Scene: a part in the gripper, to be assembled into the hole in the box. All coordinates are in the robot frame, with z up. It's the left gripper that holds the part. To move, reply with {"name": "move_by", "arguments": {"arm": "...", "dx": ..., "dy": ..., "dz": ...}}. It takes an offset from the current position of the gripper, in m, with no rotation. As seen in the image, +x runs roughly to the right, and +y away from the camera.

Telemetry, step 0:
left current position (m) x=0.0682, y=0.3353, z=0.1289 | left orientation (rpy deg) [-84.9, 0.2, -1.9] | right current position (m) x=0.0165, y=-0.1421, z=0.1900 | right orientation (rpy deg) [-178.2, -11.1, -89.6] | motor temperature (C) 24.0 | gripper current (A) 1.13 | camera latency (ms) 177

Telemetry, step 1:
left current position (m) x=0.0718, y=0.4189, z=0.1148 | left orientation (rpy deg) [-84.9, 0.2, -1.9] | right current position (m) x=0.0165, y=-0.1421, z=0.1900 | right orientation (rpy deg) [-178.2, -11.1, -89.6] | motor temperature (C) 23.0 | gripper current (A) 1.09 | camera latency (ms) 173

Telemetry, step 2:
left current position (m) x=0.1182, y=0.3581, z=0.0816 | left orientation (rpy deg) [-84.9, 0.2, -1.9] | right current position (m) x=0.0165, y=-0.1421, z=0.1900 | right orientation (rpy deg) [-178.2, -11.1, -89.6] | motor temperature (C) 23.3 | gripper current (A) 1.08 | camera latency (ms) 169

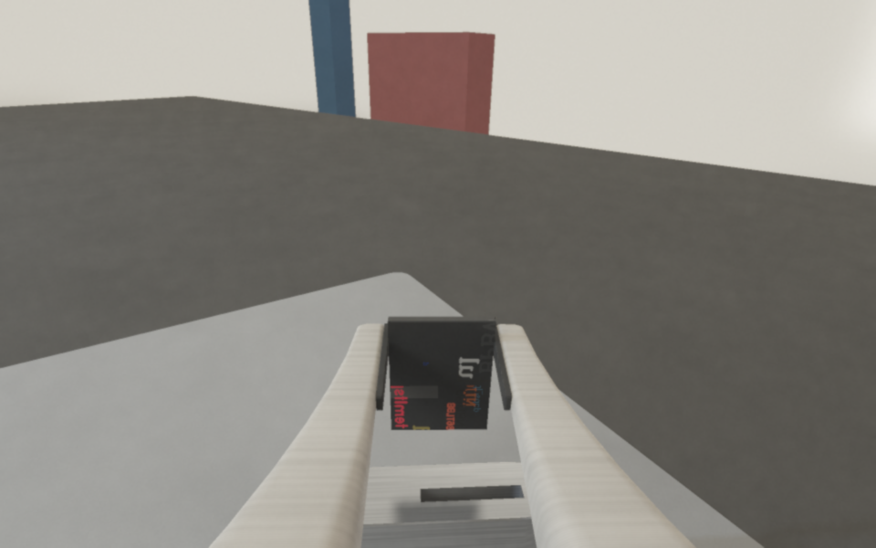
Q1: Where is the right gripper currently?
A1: x=0.0165, y=-0.1421, z=0.1900
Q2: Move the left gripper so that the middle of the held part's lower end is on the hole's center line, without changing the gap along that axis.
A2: {"name": "move_by", "arguments": {"arm": "left", "dx": 0.0080, "dy": -0.0085, "dz": 0.0000}}
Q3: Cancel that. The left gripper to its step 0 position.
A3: {"name": "move_by", "arguments": {"arm": "left", "dx": -0.0500, "dy": -0.0228, "dz": 0.0473}}
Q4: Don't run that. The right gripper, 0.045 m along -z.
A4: {"name": "move_by", "arguments": {"arm": "right", "dx": 0.0000, "dy": 0.0000, "dz": -0.0450}}
